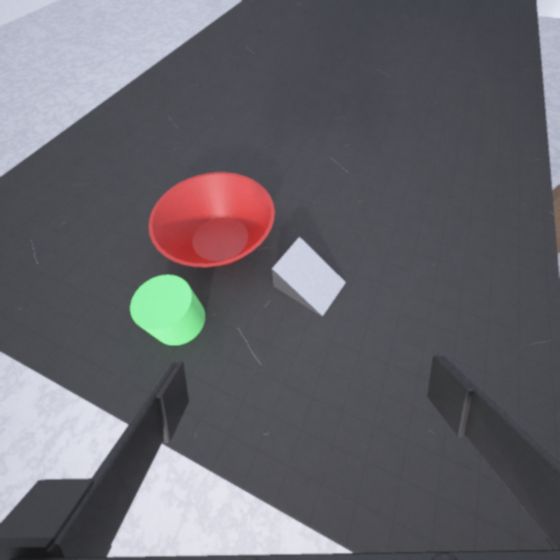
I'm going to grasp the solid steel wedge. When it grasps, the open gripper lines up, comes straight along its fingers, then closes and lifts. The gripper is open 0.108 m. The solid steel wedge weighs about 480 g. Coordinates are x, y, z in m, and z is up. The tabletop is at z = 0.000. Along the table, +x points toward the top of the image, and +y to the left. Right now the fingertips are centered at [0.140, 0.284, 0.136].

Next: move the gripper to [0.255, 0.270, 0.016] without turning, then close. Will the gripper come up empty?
Yes.
